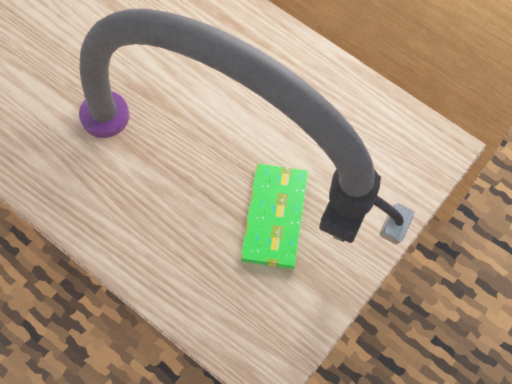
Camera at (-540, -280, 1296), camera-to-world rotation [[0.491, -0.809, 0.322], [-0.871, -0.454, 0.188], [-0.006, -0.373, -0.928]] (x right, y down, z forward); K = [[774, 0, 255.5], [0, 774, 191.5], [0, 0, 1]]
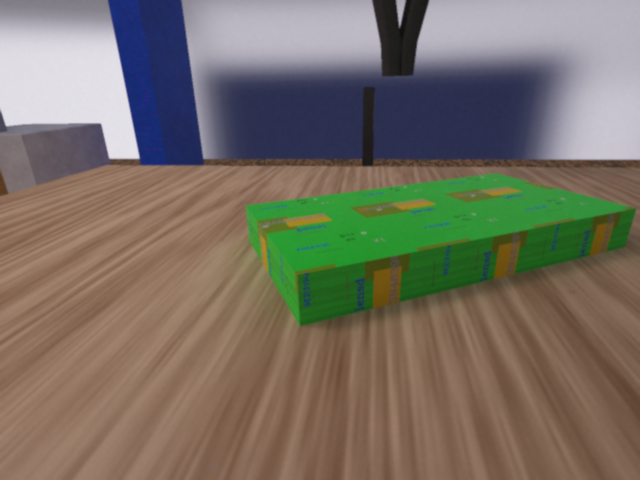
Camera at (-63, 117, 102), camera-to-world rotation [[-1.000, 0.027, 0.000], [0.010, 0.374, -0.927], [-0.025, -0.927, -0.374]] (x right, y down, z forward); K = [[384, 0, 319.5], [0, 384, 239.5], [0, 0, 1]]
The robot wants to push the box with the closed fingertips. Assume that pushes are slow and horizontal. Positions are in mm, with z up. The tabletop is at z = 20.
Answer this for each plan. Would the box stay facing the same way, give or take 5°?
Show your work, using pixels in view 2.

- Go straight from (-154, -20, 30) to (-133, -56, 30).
Center of mass: (429, 225)
Path: (545, 271) to (463, 239)
The line of the push goes through the center of mass.
That leaves almost no lever to turn it.
Answer: Yes.
